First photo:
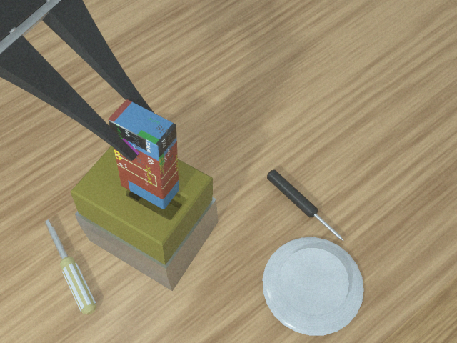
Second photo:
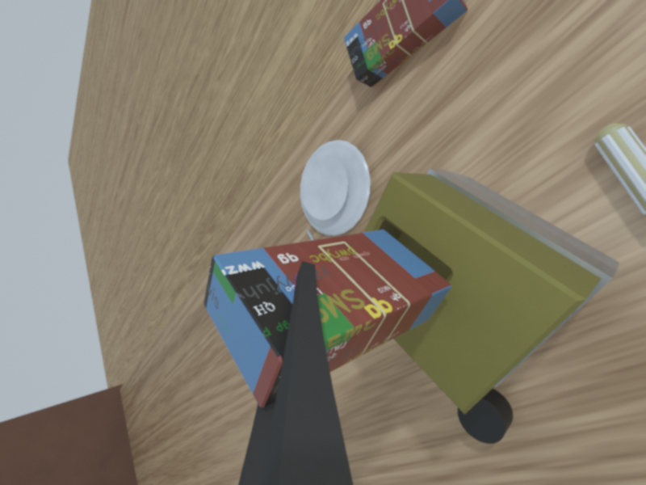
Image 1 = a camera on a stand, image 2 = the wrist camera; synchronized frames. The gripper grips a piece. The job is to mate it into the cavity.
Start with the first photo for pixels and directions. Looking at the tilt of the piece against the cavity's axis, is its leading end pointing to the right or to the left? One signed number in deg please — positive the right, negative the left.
-1
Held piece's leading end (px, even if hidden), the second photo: [404, 273]
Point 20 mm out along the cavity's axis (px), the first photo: [155, 182]
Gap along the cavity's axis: 7 mm
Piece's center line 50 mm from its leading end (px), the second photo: [325, 298]
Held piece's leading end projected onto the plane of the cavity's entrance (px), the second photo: [411, 270]
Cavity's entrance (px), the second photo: [402, 262]
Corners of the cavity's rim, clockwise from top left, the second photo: [382, 218], [449, 272], [424, 309], [364, 253]
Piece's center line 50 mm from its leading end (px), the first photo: [145, 152]
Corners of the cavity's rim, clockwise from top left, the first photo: [143, 173], [186, 197], [170, 218], [127, 193]
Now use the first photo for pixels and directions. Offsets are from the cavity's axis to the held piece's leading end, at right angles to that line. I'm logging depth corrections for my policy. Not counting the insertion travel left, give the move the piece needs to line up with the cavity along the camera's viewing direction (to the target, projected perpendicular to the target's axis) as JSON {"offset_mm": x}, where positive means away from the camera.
{"offset_mm": -4}
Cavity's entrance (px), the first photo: [157, 195]
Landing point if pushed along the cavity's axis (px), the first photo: [150, 191]
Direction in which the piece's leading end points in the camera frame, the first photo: [-0.05, 0.55, 0.83]
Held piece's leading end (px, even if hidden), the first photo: [150, 187]
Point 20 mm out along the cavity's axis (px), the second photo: [377, 269]
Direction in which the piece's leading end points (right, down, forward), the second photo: [0.74, -0.12, 0.66]
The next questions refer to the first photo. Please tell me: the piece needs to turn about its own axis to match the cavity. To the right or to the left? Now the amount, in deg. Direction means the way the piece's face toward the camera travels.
Left, 1°
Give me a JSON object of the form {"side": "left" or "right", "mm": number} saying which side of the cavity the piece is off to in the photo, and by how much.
{"side": "left", "mm": 5}
